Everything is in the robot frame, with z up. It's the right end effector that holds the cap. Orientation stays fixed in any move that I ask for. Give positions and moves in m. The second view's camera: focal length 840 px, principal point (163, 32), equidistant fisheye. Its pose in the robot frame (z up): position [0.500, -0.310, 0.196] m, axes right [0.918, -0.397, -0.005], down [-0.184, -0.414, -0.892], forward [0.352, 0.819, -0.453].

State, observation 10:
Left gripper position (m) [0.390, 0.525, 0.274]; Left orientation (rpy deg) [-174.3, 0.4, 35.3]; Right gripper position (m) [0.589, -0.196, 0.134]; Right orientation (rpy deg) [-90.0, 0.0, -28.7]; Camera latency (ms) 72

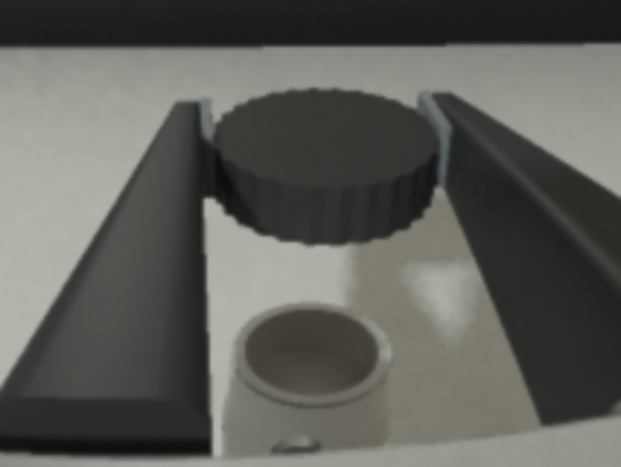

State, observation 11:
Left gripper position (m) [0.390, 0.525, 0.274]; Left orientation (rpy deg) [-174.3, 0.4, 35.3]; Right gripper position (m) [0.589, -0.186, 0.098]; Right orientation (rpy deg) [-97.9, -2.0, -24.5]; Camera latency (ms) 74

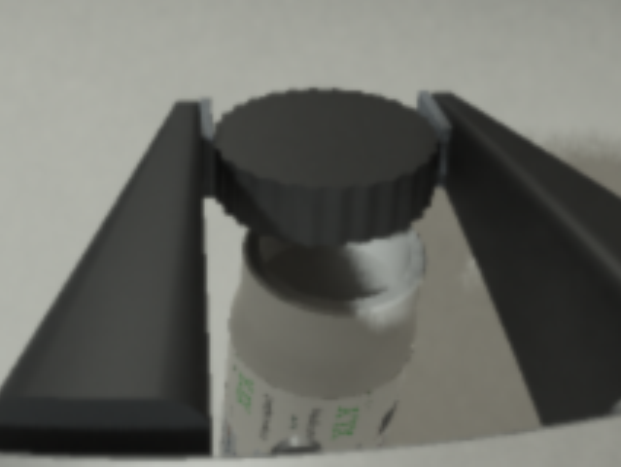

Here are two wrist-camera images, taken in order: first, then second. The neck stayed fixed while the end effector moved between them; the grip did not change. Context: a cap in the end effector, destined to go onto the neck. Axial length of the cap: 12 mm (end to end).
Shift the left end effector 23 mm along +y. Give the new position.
[0.390, 0.548, 0.274]
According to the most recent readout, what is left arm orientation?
[-174.3, 0.4, 35.3]
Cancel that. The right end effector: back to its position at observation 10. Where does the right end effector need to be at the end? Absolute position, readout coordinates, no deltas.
[0.589, -0.196, 0.134]
